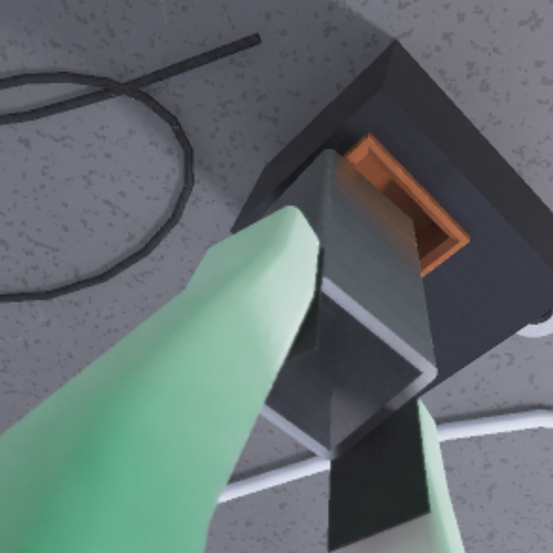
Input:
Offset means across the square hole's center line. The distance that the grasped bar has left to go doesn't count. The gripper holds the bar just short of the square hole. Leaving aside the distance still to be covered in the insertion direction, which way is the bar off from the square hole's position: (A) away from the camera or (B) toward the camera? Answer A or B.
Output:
B

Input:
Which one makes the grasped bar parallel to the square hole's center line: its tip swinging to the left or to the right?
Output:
Right

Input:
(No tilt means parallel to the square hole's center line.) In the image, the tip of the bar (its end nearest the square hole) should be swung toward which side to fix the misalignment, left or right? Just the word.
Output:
right

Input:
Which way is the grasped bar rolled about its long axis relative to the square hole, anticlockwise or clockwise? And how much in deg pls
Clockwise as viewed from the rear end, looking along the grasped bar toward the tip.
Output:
Anticlockwise, 2.3°

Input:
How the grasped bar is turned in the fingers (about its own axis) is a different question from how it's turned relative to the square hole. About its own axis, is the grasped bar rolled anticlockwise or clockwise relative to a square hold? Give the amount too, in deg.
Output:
Anticlockwise, 17.6°

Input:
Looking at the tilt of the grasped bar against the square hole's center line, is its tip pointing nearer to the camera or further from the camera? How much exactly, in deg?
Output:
Further, 3.7°

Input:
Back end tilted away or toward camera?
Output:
toward
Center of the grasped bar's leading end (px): [332, 227]
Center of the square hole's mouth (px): [365, 235]
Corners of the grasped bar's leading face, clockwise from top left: [328, 144], [417, 224], [336, 300], [248, 229]
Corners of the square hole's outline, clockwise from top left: [283, 231], [367, 156], [449, 240], [364, 306]
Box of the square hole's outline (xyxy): [283, 156, 449, 306]
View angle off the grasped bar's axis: 24.2°
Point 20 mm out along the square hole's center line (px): [357, 273]
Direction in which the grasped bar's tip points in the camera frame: [0.02, -0.53, 0.85]
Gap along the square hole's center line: 6.7 mm
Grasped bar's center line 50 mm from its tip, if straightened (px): [298, 337]
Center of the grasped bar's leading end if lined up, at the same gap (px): [363, 247]
